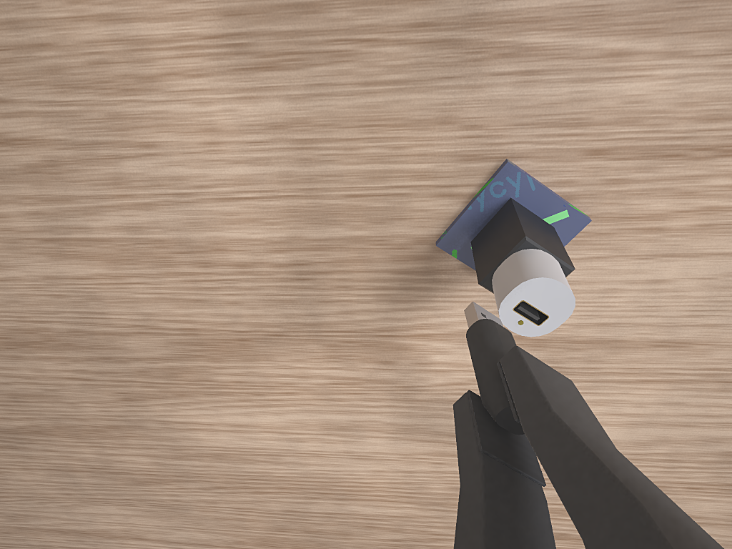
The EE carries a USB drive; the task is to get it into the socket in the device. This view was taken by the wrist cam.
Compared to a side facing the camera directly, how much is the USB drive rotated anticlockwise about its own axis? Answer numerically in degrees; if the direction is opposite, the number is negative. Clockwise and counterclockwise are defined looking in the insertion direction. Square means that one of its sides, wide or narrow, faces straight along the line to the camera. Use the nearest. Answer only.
+35
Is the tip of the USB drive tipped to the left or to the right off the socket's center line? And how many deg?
Left, 5°
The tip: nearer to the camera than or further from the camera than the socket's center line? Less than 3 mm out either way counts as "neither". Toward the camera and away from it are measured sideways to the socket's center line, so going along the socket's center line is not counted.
Nearer
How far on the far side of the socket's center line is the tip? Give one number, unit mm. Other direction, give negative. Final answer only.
-19.1
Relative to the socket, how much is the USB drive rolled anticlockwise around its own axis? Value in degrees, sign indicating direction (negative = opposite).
-2
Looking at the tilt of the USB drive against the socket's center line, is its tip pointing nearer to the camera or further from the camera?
Further
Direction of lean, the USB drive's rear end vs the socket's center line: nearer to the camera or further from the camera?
Nearer
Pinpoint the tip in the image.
(482, 314)
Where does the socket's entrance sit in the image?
(530, 313)
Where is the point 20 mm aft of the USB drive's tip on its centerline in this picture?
(494, 352)
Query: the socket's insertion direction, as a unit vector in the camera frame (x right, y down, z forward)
[0.10, -0.54, 0.83]
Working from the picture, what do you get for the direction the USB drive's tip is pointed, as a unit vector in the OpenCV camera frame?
[0.05, -0.46, 0.88]
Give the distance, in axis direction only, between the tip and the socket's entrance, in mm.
19.2 mm
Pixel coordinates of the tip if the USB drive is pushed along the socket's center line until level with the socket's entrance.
(476, 281)
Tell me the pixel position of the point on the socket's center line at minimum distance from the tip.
(541, 348)
